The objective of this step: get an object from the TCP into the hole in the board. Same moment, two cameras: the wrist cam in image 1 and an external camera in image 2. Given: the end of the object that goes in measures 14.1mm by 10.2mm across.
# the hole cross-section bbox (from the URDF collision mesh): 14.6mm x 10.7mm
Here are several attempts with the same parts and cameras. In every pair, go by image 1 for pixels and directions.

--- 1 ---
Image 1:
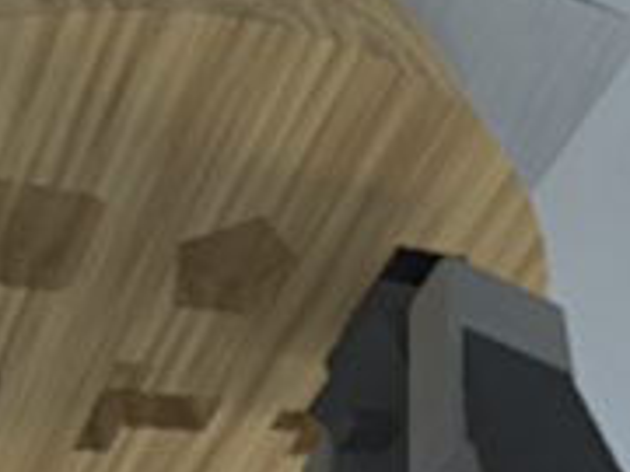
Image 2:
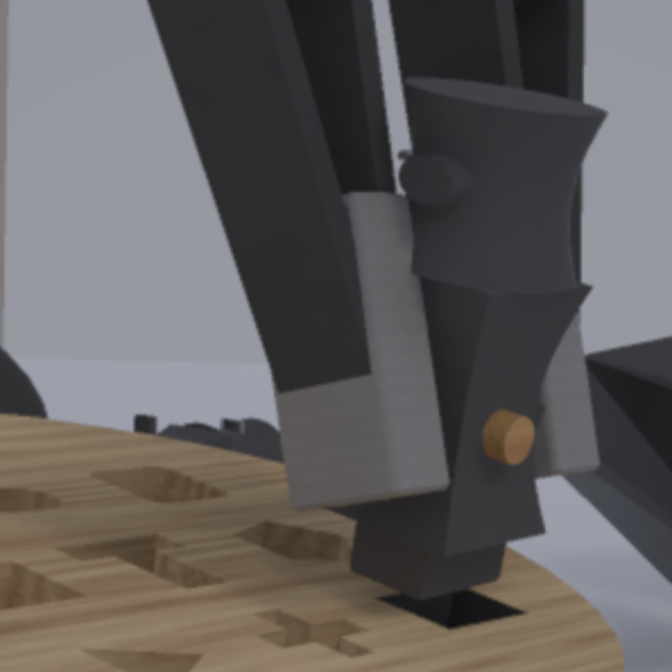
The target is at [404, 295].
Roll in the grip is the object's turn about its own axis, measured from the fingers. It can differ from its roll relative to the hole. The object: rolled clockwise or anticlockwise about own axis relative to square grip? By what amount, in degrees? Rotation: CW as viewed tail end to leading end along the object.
0 degrees

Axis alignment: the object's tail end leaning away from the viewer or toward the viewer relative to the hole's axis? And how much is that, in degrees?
away, 1 degree

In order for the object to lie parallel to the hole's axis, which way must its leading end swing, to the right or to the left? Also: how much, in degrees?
left, 2 degrees

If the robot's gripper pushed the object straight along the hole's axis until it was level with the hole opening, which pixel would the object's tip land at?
[376, 308]

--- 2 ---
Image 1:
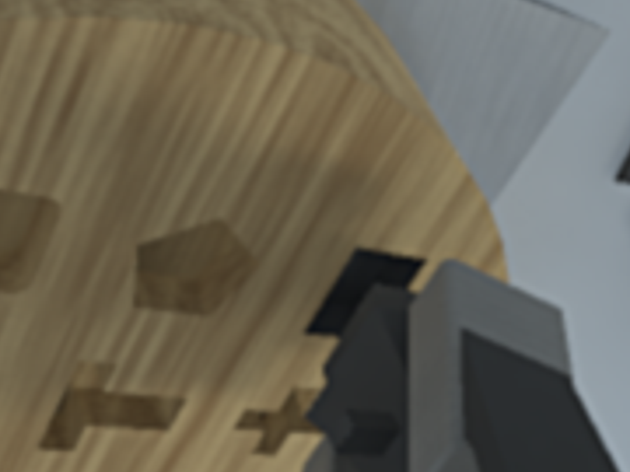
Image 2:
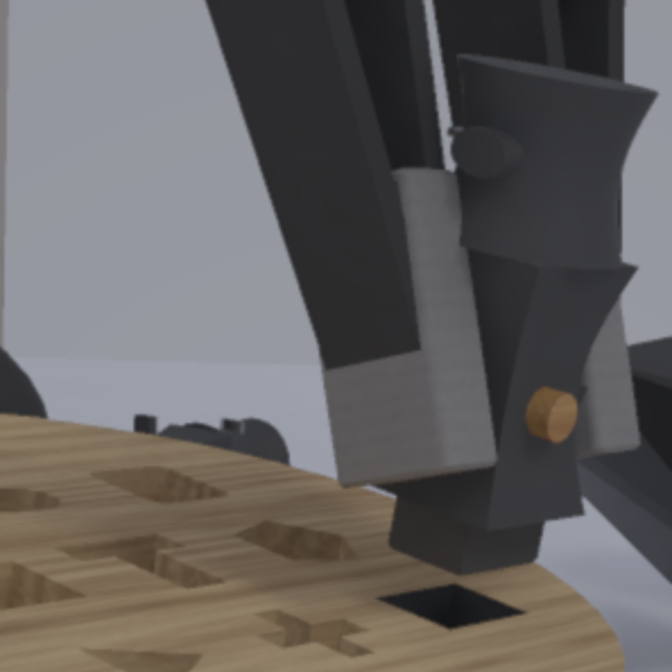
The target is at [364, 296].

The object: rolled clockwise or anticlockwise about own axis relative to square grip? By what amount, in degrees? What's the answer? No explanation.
0 degrees

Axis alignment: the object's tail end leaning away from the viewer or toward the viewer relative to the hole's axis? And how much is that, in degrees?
0 degrees

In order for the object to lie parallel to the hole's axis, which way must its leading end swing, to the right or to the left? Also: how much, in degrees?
0 degrees

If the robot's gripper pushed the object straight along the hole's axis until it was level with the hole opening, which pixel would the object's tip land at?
[364, 296]

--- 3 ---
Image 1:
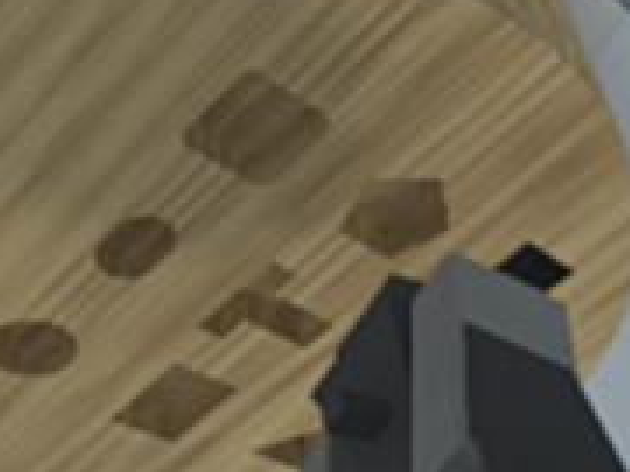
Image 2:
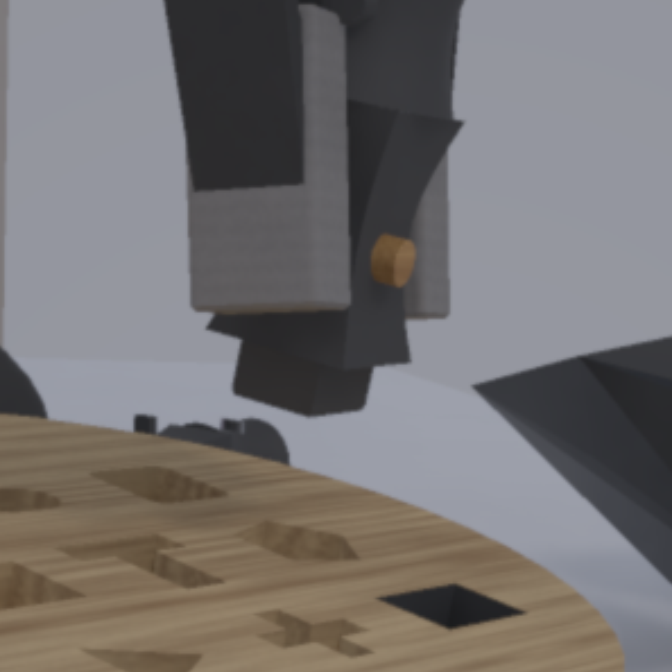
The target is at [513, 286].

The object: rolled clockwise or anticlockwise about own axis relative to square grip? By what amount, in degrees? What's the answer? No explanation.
0 degrees

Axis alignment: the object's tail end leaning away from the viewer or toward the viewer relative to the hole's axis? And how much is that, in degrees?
toward, 2 degrees

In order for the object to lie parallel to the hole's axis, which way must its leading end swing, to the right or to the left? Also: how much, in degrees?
right, 3 degrees

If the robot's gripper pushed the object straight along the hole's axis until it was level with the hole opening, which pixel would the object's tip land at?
[376, 223]
